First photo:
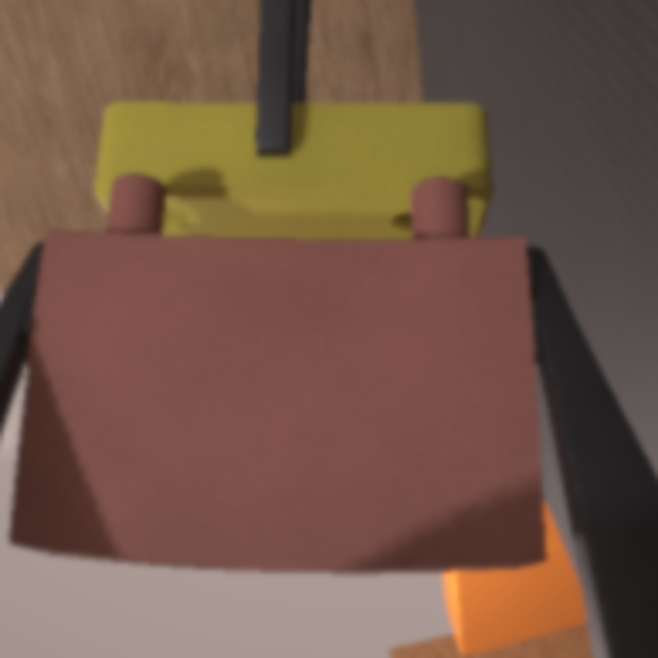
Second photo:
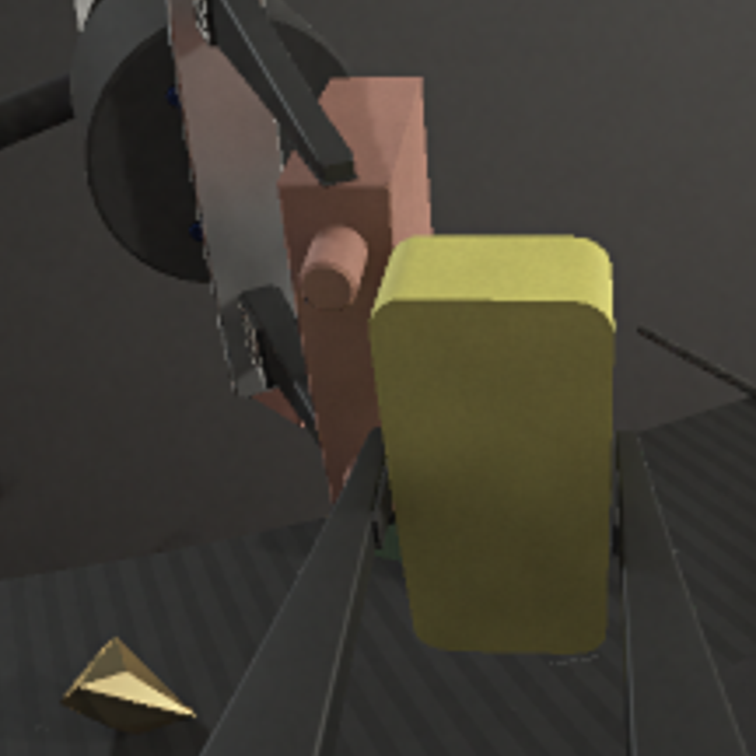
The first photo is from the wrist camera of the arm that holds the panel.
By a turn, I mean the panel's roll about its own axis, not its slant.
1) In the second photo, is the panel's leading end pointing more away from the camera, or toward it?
toward

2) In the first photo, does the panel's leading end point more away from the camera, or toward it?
away
